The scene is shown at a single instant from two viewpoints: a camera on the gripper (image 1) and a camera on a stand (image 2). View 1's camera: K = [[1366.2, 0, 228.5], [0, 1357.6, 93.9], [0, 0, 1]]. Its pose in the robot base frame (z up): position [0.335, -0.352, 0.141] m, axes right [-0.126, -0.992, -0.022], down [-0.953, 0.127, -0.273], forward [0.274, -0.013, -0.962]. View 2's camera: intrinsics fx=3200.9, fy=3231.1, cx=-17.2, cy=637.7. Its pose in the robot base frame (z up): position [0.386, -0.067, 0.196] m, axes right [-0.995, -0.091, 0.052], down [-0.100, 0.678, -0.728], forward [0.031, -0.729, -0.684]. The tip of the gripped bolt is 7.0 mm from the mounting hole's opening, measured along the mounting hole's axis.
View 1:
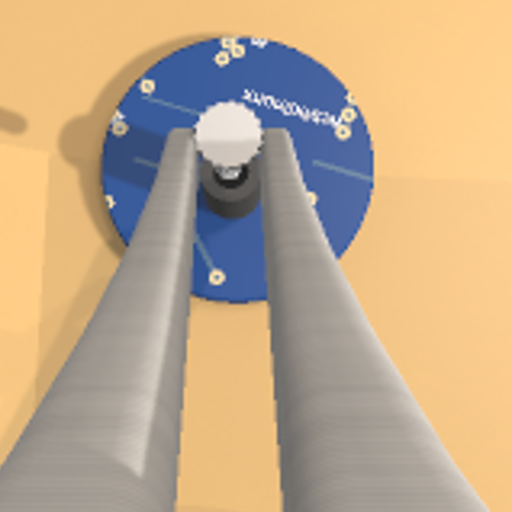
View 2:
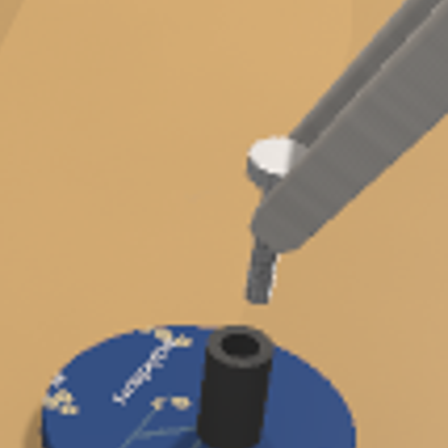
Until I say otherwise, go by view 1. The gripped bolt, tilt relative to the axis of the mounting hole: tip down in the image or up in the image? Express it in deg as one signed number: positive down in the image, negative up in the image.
-2

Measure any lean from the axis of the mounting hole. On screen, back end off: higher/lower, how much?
Lower, 2°

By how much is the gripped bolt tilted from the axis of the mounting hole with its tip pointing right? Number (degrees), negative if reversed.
-1

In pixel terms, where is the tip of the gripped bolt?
(228, 167)

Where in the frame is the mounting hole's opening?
(230, 171)

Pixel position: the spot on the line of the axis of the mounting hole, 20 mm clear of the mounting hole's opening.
(226, 131)

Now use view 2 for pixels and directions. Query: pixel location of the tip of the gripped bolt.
(257, 297)

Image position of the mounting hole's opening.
(240, 345)

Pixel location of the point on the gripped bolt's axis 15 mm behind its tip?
(277, 184)

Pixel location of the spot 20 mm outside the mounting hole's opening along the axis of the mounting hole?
(260, 197)

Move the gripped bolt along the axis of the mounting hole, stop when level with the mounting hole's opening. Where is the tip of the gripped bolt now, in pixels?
(250, 347)

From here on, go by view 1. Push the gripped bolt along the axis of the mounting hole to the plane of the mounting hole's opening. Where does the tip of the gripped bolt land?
(229, 179)
